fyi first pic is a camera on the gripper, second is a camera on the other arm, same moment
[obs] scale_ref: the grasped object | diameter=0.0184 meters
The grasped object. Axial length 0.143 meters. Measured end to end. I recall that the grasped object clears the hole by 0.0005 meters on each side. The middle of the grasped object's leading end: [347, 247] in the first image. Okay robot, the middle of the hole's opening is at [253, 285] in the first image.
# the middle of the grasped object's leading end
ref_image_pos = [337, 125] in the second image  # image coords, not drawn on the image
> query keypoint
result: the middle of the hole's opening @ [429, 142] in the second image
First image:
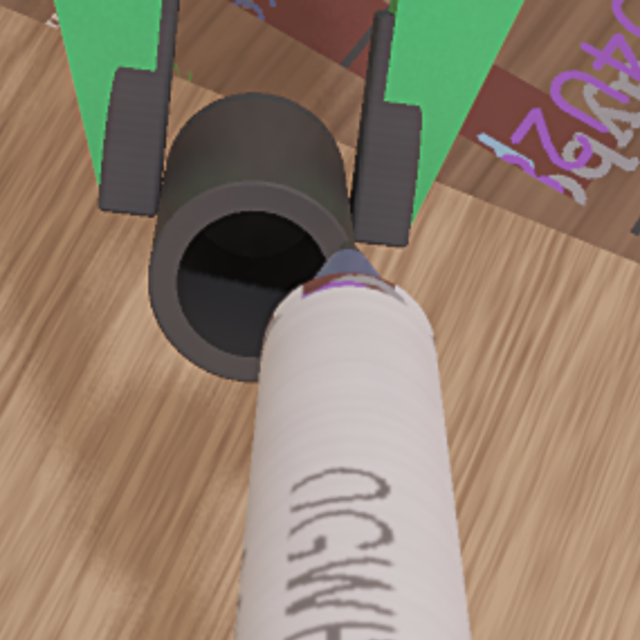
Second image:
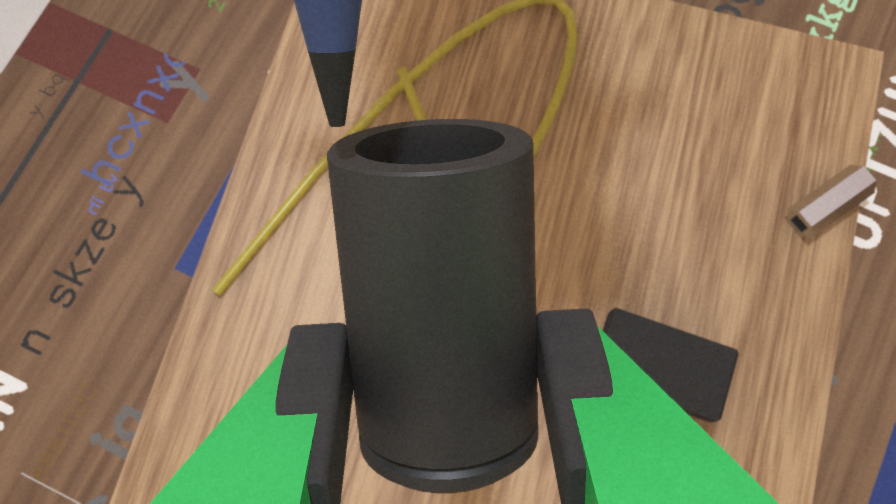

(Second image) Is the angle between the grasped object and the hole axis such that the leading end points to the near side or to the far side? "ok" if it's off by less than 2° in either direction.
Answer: ok
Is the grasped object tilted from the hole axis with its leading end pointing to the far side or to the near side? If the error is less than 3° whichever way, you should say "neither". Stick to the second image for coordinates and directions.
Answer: neither
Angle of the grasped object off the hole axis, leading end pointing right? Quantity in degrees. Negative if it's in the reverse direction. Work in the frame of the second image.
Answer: -2.0
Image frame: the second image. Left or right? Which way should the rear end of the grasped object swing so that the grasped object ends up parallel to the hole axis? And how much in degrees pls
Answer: left, 2.0°
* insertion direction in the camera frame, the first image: [-0.05, -0.47, 0.88]
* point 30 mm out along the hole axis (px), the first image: [252, 375]
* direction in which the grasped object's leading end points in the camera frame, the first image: [-0.01, -0.47, 0.88]
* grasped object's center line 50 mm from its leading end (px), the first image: [349, 410]
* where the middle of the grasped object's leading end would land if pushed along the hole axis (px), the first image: [346, 235]
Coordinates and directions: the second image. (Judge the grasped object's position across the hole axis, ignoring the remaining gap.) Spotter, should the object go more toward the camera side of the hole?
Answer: No
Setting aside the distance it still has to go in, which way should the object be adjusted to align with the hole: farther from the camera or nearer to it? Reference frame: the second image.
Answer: Farther
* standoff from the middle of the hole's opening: 4.9 mm
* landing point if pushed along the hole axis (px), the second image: [341, 164]
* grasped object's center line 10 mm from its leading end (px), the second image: [331, 39]
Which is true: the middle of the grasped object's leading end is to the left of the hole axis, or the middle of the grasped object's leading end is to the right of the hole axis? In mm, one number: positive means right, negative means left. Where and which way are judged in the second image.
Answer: -11.2
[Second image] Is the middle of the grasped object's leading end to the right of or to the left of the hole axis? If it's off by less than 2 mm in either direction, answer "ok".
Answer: left
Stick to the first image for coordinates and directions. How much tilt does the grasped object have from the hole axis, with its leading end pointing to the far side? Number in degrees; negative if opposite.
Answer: -0.2
